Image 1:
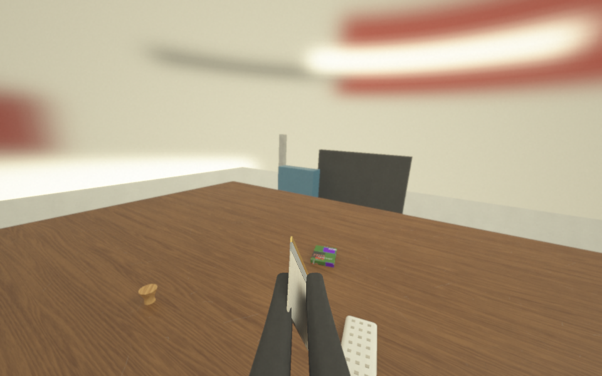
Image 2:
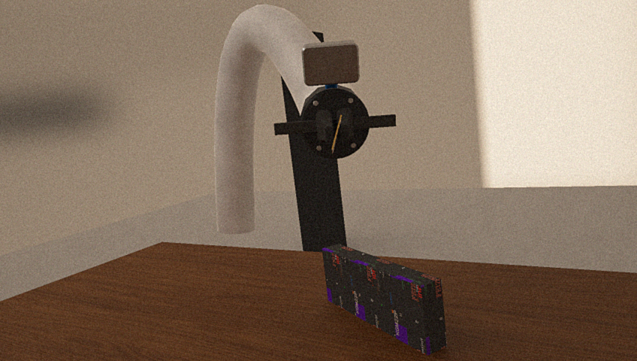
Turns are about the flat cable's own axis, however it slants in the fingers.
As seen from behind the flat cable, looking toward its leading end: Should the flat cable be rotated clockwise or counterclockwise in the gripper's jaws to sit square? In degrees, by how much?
clockwise, 19°
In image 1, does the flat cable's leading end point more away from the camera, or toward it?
away
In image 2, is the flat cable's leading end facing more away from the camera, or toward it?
toward
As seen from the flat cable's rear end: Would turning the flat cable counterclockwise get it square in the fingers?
no
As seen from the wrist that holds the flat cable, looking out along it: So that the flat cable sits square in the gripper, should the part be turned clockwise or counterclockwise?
clockwise
